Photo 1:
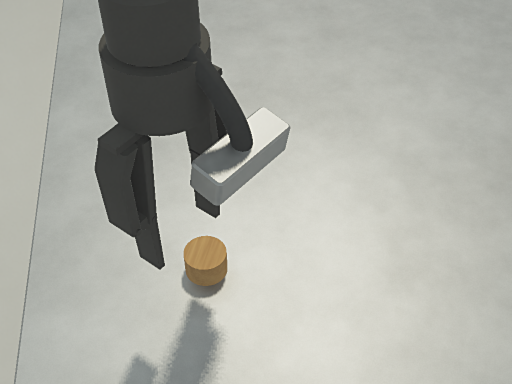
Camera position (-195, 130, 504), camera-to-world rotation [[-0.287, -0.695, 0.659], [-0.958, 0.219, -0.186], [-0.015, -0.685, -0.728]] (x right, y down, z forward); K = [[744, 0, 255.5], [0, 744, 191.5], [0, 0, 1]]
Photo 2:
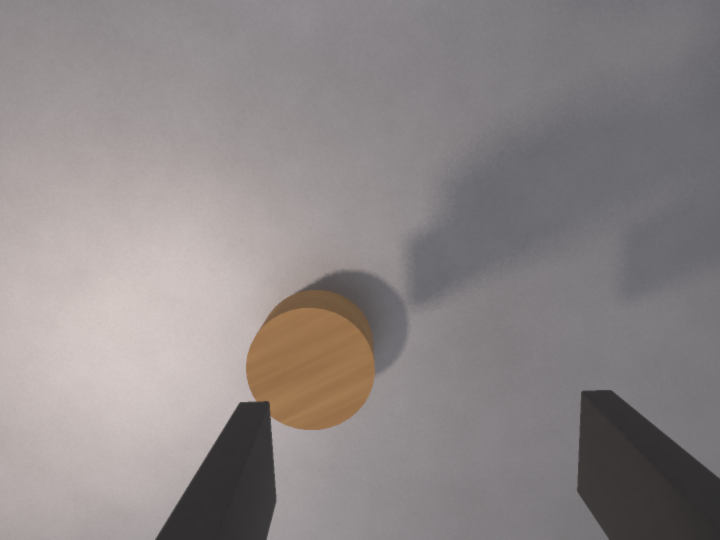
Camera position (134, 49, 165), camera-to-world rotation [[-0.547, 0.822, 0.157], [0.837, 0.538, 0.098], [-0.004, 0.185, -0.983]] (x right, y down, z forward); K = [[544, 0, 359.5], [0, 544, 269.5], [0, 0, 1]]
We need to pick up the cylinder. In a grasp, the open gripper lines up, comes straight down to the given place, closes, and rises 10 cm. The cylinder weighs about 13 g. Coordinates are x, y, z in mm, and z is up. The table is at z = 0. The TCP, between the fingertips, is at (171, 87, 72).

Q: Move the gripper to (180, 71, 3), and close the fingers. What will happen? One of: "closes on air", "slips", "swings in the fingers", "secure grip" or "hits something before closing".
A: secure grip

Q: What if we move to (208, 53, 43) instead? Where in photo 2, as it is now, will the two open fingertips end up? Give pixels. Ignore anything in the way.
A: (93, 437) and (326, 429)

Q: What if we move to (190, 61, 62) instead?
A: (124, 435) and (400, 426)
